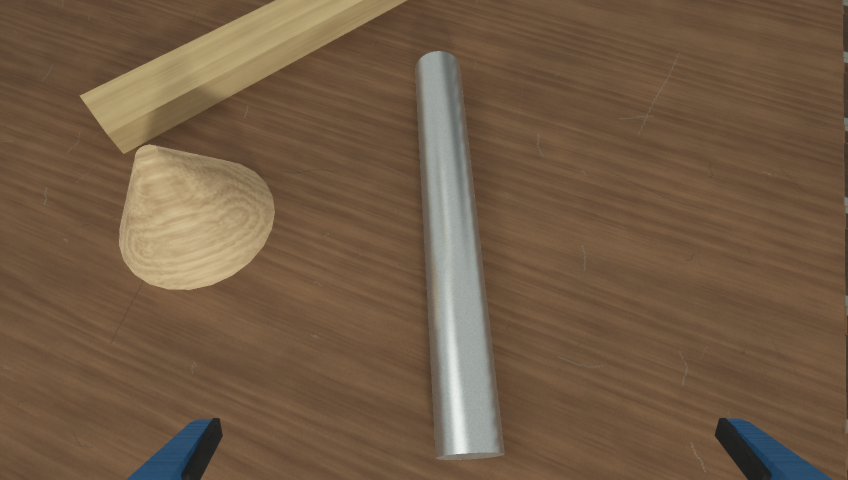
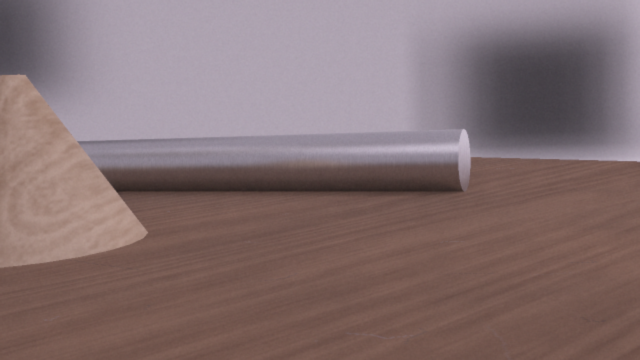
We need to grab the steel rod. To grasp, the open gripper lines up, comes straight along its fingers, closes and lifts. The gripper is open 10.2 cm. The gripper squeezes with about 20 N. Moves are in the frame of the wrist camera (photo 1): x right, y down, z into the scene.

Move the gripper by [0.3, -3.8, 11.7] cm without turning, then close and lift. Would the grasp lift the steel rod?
No

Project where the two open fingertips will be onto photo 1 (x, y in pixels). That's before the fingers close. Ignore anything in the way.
[337, 239] and [567, 240]

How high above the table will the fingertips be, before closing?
2.4 cm
